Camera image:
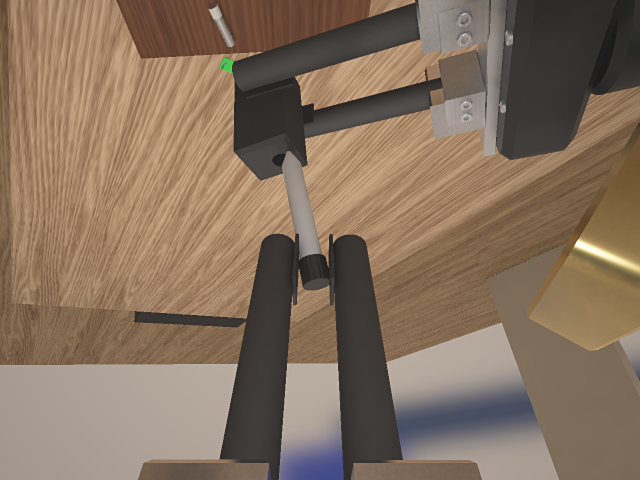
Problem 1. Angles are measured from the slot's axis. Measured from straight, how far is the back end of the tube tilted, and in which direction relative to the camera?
2°, toward the camera
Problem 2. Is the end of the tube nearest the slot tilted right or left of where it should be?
left
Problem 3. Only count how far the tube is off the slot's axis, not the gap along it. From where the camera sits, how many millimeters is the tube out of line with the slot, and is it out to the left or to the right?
3.1 mm, to the right
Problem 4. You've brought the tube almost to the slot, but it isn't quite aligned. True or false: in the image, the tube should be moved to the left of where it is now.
True
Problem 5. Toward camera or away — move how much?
6.8 mm away from the camera.
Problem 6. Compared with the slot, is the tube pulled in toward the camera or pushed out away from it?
Pulled in
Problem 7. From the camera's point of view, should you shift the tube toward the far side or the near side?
The far side
